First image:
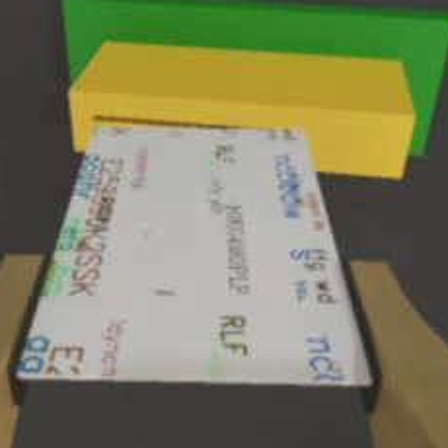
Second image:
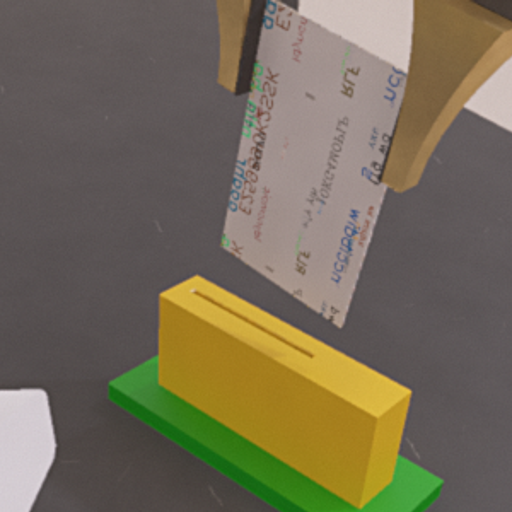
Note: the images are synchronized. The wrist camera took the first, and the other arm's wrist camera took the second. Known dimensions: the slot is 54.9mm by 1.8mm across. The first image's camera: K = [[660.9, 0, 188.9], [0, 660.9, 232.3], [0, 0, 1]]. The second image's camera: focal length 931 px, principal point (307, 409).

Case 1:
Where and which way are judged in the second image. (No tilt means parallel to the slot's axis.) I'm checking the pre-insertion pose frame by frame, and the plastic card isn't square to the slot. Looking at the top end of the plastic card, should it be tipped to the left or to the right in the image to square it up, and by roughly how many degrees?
To the left, about 6.7°

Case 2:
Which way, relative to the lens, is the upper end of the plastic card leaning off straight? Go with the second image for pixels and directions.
Toward the lens

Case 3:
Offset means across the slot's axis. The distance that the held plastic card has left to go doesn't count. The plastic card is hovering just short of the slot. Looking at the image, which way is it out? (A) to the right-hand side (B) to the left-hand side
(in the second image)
A

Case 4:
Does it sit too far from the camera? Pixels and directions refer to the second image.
Yes.

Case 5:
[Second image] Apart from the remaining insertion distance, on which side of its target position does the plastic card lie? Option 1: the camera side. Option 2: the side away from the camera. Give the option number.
2

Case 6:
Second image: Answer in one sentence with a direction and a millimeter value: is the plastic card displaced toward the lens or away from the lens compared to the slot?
It is displaced 1.9 mm away from the lens.
